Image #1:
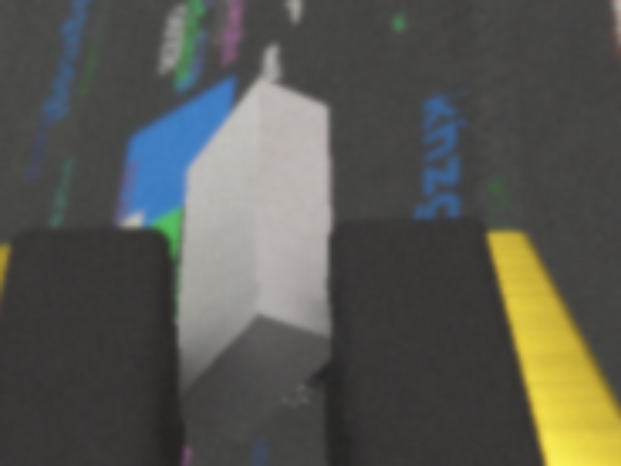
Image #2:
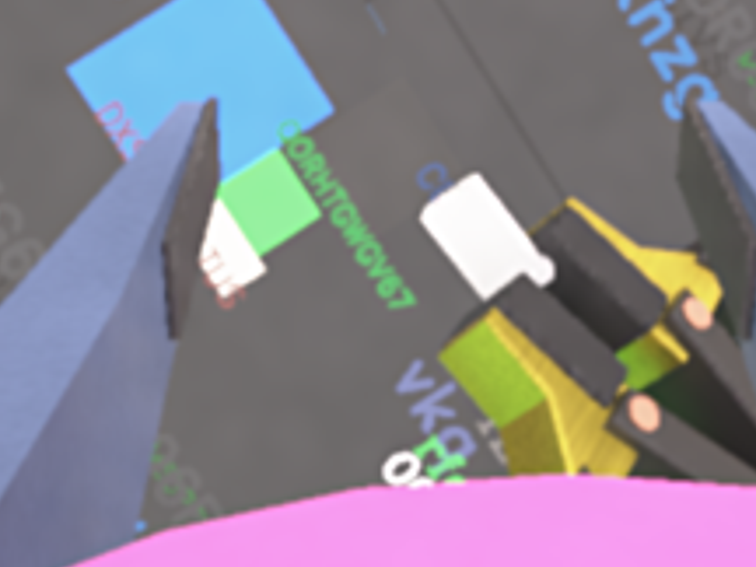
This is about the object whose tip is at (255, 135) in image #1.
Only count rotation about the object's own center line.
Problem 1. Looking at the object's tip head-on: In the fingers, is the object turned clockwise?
No
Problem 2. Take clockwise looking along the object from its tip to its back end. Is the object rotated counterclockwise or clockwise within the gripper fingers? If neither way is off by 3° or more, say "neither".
Counterclockwise
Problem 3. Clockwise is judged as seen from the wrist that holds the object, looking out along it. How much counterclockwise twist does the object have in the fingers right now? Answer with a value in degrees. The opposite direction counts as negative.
-30
